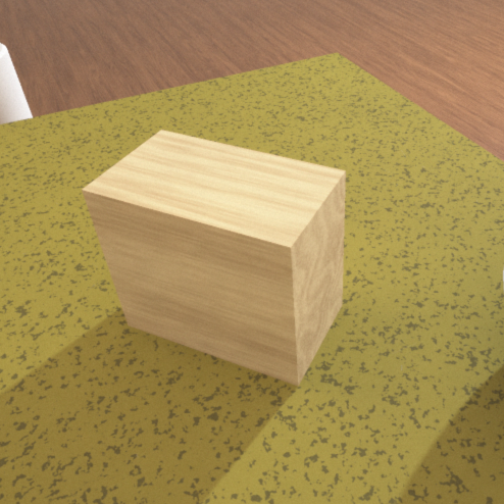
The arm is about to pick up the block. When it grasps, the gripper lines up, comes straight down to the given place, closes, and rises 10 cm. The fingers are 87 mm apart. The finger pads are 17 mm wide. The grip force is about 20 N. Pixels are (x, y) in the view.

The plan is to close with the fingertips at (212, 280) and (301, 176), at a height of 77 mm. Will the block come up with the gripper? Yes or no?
Yes
